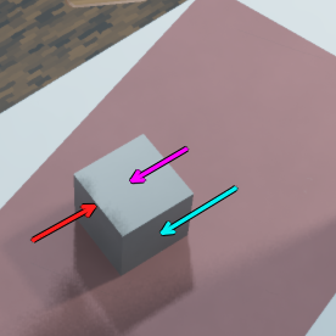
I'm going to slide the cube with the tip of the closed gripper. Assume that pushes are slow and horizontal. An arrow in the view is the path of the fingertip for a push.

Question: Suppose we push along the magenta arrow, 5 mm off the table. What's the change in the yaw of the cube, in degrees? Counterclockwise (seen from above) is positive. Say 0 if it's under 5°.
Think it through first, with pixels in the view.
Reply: The push goes from (186, 149) to (132, 180).
In the view, it goes mostly left.
The center of mass is at (132, 205). Projected to the push's height, it's at (131, 222).
The push's line passes above the center of mass.
Pushing left, above the center of mass, turns it counterclockwise.
Answer: 6
